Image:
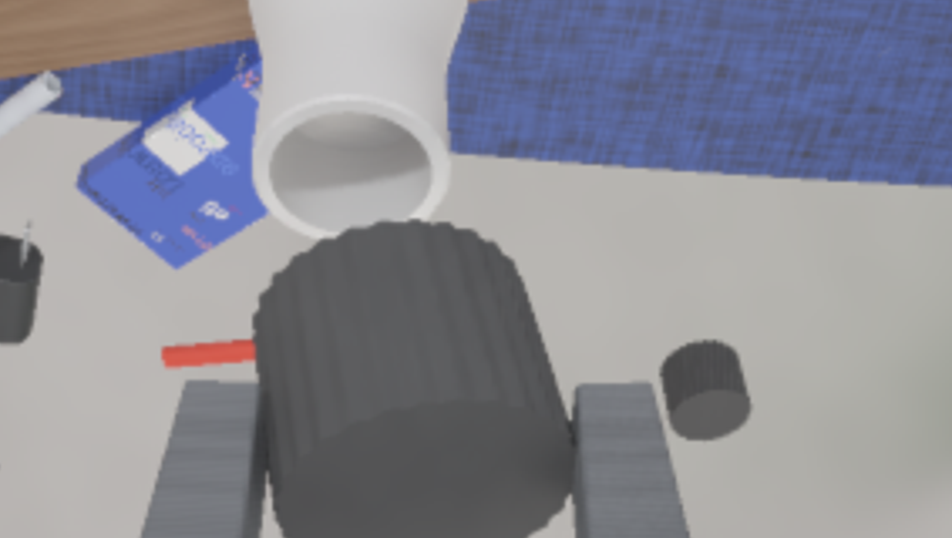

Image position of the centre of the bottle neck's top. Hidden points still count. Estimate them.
(350, 175)
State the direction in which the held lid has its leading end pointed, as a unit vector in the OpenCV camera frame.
[-0.19, -0.53, 0.83]
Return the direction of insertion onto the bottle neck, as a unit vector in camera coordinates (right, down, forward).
[-0.04, -0.53, 0.85]
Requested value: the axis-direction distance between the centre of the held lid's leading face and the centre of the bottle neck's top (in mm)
29.5
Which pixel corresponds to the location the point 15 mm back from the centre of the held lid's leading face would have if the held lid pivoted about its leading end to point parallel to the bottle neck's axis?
(390, 419)
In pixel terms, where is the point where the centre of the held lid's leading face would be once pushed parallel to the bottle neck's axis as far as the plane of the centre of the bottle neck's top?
(389, 157)
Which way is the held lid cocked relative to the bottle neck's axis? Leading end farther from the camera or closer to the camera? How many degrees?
0°
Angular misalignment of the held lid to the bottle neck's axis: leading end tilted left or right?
left
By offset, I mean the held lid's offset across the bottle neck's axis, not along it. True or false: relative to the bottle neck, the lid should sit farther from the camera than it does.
True
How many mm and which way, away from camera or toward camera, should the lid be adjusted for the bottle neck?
3.4 mm away from the camera.
